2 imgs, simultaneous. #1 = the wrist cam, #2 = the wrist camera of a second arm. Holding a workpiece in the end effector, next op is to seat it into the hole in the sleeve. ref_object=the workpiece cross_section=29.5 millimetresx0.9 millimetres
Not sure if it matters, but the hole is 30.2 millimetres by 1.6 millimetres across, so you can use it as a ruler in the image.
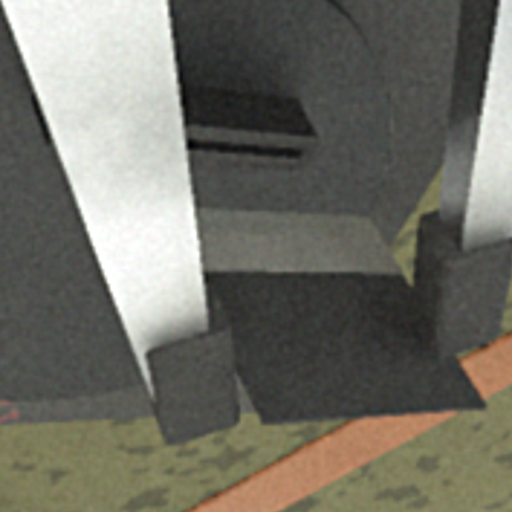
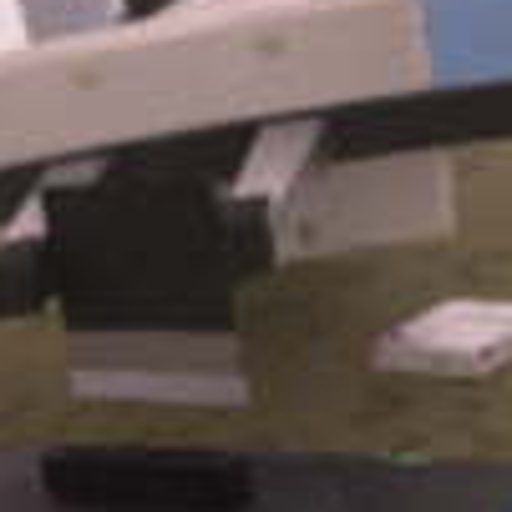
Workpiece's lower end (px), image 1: (267, 214)
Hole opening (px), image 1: (192, 146)
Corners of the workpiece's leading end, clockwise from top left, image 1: (160, 206), (366, 216), (363, 222), (157, 212)
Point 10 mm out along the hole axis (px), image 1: (218, 206)
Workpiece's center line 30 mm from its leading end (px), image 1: (377, 405)
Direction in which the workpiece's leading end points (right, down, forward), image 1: [-0.41, -0.74, 0.53]
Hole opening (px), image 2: (137, 452)
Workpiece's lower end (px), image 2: (159, 399)
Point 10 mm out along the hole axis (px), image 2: (121, 388)
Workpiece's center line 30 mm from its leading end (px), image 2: (122, 191)
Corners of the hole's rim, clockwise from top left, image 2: (54, 451), (60, 447), (226, 453), (220, 457)
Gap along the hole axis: 9.1 mm
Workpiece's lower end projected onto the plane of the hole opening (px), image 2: (172, 458)
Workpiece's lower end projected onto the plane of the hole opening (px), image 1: (242, 162)

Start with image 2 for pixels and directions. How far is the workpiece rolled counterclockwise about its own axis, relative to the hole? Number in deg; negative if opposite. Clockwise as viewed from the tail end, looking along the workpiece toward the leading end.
-1.0

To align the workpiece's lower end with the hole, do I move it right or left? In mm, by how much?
Left, 4.7 mm

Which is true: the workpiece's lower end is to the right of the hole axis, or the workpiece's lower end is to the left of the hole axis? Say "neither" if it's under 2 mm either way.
Right

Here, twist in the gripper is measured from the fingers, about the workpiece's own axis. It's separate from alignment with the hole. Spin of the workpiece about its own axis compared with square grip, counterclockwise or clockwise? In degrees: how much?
Clockwise, 27.2°

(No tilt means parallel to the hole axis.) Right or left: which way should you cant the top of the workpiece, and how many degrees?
Left, 3.4 degrees

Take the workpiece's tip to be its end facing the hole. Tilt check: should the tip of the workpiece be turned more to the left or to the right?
right

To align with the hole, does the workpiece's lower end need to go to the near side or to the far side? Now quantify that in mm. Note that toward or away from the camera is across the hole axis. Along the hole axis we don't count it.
Far side, 6.1 mm

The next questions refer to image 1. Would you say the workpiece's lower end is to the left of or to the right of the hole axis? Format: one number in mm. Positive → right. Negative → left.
4.7

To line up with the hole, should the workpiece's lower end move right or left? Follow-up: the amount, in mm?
Left, 4.7 mm

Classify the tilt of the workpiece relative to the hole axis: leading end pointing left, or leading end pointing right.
Left
